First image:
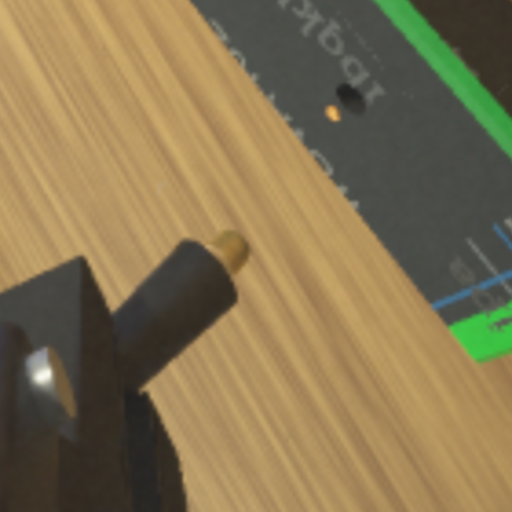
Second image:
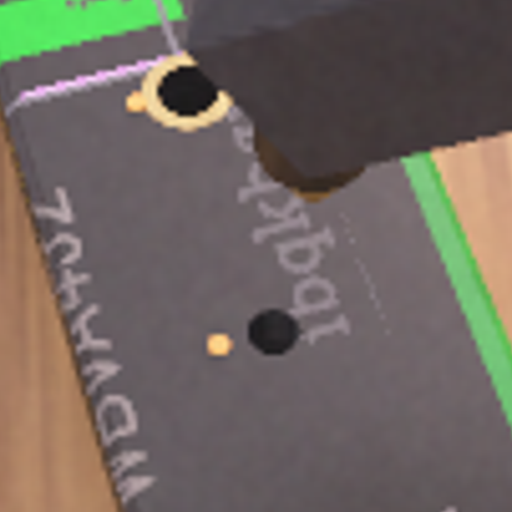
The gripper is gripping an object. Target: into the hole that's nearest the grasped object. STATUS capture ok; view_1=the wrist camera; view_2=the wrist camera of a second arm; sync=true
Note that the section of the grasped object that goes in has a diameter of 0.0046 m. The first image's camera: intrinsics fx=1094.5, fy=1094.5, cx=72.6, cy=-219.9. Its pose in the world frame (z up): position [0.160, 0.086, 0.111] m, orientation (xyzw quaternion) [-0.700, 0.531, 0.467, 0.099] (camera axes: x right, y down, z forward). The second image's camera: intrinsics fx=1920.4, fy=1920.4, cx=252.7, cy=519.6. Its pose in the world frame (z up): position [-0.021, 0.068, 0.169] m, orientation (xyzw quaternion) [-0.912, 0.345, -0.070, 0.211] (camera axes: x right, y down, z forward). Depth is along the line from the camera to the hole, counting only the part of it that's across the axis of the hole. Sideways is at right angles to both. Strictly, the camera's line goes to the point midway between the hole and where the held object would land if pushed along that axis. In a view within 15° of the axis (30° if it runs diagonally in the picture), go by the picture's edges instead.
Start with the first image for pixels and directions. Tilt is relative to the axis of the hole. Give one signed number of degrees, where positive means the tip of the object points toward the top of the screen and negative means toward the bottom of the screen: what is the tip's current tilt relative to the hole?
3
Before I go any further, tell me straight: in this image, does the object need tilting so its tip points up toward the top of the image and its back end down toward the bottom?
No
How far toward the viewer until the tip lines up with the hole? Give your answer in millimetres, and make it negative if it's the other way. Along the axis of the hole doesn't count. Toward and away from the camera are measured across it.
-2.0
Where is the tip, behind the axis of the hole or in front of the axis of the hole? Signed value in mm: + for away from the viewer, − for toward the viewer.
-2.0
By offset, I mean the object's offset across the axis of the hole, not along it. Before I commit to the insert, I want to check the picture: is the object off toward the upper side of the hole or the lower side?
It's off toward the lower side in the picture.
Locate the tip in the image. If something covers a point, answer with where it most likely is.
[239, 242]
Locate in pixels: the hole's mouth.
[351, 99]
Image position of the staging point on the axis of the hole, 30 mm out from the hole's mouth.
[201, 224]
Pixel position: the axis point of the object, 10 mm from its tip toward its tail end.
[183, 296]
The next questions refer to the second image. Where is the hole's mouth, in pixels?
[274, 332]
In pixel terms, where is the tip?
[313, 182]
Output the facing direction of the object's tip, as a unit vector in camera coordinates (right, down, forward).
[0.02, 0.39, 0.92]
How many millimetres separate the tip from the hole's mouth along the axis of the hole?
28.4 mm
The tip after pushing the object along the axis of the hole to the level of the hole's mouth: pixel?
[310, 364]
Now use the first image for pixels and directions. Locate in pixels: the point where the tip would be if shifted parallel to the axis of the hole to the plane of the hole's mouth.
[380, 119]
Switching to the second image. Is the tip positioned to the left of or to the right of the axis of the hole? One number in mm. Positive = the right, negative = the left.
3.3
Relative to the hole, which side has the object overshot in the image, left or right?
Right
